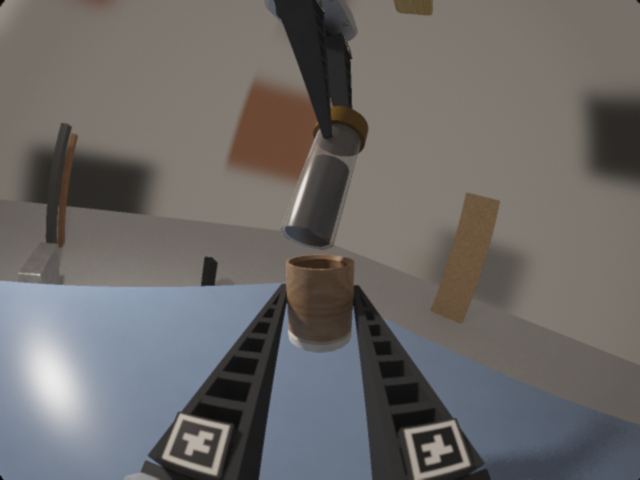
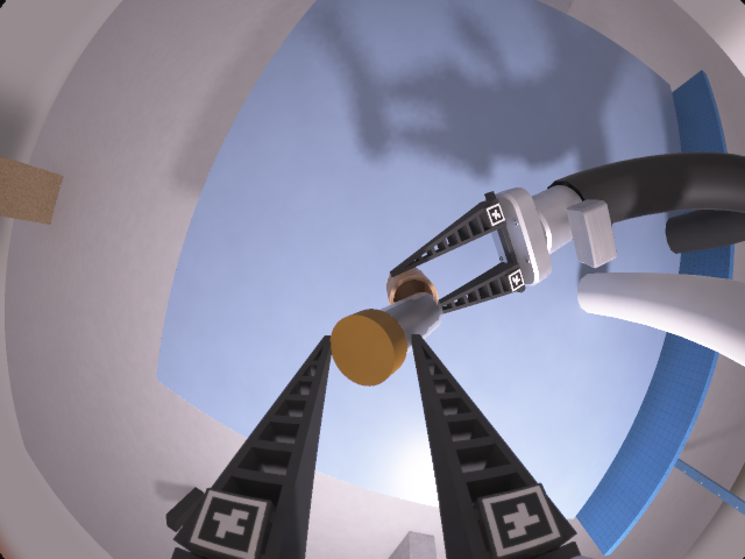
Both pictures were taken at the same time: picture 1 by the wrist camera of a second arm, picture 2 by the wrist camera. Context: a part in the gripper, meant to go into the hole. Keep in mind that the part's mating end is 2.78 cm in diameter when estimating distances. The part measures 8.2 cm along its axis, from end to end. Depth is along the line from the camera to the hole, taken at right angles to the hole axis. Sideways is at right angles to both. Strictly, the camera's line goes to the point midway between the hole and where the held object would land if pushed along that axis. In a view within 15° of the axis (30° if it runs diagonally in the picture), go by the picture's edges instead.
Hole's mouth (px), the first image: (320, 261)
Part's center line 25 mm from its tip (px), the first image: (319, 197)
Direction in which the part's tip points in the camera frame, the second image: [0.49, -0.12, 0.86]

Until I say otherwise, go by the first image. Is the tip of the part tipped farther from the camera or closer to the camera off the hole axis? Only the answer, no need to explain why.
Closer

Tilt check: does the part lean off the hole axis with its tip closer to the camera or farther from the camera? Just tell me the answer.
Closer

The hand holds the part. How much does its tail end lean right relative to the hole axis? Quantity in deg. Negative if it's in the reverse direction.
16

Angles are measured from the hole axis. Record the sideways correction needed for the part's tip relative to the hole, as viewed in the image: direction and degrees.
Right, 16°
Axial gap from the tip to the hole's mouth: 11.5 mm
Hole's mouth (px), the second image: (414, 300)
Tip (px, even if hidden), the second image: (424, 312)

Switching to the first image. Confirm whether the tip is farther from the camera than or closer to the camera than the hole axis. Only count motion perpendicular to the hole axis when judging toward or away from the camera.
Closer

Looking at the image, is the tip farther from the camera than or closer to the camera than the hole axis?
Closer
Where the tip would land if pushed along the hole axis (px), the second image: (421, 307)
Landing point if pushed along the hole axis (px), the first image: (306, 262)
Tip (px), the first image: (306, 239)
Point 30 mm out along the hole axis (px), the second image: (421, 313)
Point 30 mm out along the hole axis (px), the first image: (320, 202)
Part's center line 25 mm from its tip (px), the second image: (410, 321)
